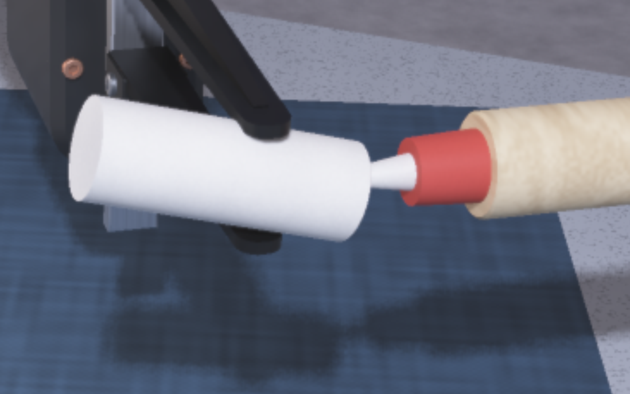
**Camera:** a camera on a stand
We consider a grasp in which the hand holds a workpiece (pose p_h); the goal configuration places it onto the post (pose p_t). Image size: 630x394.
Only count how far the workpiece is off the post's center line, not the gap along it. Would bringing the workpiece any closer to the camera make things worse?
Yes
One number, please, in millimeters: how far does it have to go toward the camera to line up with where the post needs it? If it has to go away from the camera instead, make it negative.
-3 mm
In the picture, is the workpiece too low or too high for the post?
It's too low in the picture.
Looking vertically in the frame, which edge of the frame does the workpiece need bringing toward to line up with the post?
The top edge
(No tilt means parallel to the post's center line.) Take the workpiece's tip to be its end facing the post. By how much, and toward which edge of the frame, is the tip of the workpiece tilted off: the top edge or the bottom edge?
14° toward the bottom edge
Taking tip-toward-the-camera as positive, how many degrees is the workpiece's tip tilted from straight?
-6 degrees
